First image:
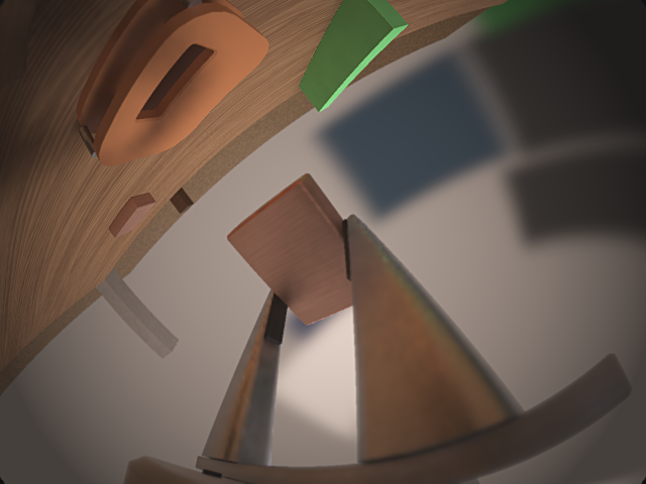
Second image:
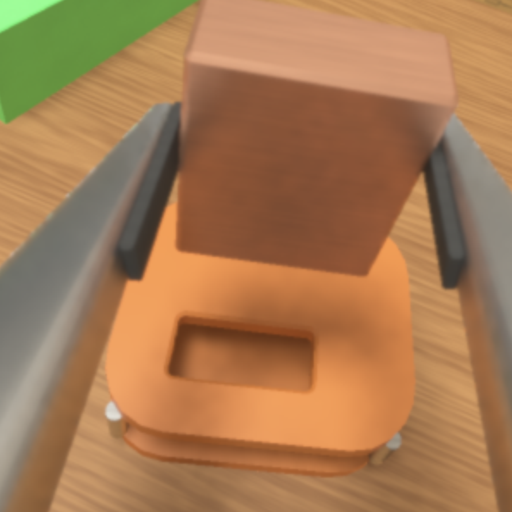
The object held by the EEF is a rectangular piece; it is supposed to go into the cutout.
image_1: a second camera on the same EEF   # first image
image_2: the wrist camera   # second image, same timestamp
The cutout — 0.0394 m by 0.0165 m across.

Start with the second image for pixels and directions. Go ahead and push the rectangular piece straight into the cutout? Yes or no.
Yes. It's lined up and straight, so guide it straight in.

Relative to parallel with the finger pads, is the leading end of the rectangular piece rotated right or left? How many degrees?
Left, 10.9°

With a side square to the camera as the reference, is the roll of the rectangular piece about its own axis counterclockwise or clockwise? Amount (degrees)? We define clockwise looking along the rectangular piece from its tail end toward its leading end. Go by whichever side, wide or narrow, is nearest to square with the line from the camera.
Counterclockwise, 7.8°
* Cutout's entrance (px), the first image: [173, 85]
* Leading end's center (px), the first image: [264, 204]
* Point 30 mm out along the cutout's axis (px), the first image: [212, 137]
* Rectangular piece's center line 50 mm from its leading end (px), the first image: [340, 296]
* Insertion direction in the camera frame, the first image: [-0.58, -0.76, -0.30]
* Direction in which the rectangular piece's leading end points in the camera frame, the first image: [-0.58, -0.76, -0.30]
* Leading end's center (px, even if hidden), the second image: [276, 232]
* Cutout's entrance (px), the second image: [244, 351]
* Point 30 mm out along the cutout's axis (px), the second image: [257, 303]
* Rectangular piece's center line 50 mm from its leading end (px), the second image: [325, 53]
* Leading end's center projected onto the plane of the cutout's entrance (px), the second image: [244, 350]
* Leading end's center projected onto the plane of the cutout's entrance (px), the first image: [174, 85]
